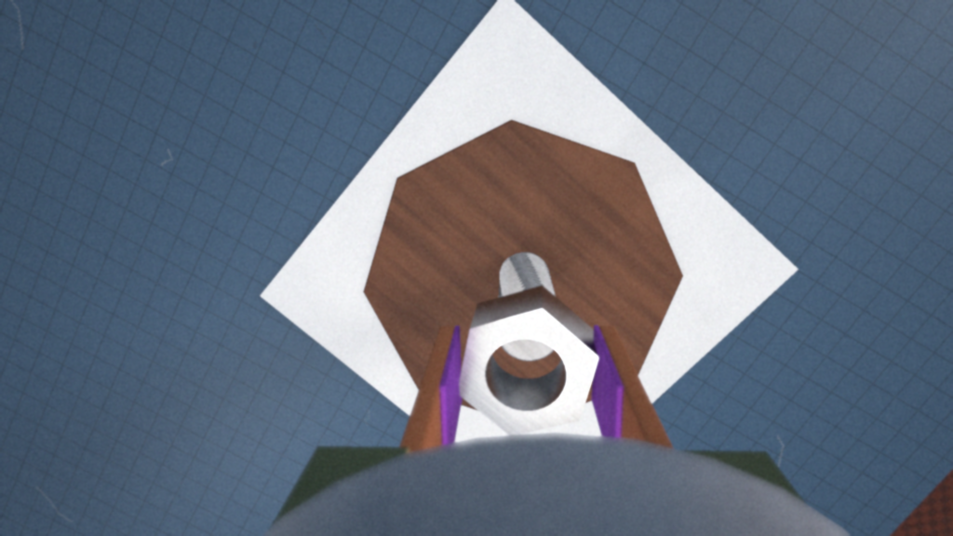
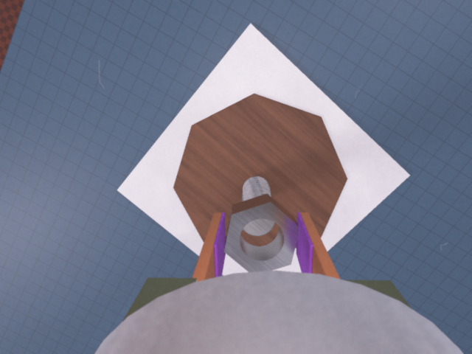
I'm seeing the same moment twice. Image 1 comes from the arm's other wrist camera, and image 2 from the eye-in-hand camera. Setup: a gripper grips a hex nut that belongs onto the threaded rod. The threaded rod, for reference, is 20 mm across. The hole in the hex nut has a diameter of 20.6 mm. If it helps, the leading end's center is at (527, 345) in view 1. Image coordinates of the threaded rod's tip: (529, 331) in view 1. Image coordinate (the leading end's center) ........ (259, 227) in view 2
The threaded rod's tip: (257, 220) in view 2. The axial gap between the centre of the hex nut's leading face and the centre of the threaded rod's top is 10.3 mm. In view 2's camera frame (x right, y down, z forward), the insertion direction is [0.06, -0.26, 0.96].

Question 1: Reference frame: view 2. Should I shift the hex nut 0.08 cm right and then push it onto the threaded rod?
Not yet. That move goes the wrong way. Tilt the hex nut's tail end 3° left and 3° farther from the camera, pivoting on its leading end. Shift the hex nut 0.08 cm left. Then slide it straight on.
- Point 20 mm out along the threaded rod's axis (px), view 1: (531, 359)
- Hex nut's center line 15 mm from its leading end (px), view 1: (525, 371)
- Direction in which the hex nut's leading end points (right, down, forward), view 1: [0.11, -0.32, 0.94]
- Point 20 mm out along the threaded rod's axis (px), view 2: (258, 235)
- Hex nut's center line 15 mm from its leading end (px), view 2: (261, 238)
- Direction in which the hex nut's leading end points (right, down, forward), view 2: [0.01, -0.19, 0.98]
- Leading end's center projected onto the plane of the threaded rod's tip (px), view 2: (258, 220)
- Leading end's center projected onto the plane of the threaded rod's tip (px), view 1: (526, 332)
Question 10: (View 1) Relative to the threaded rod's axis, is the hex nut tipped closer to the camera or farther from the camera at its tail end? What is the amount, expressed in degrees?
Farther, 3°
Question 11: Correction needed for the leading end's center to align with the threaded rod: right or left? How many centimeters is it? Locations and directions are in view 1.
Right, 0.08 cm
